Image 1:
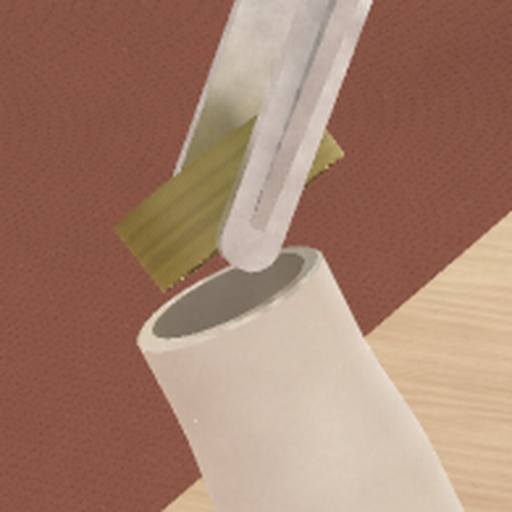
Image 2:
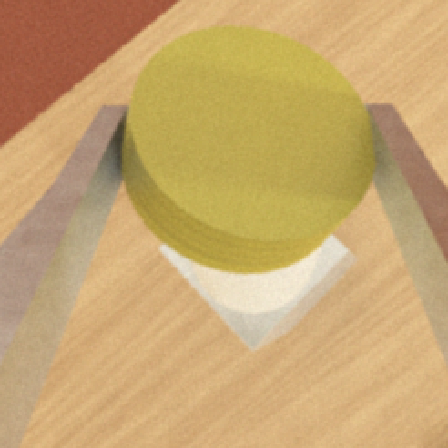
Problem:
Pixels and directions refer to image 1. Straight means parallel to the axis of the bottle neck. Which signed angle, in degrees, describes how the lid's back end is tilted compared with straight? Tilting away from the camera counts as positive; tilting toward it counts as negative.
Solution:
+15°

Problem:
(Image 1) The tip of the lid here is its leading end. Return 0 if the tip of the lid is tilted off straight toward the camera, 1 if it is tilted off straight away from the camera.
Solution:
0

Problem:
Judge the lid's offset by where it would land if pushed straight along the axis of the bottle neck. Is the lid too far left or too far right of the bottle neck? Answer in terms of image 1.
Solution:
right

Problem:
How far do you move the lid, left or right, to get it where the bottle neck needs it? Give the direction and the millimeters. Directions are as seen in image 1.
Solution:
11 mm left

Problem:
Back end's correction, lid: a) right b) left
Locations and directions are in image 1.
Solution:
a

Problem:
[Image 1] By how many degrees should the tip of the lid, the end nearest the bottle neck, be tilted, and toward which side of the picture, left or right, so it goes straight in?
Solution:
11° to the left

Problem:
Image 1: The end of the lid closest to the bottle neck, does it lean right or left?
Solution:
It leans right.
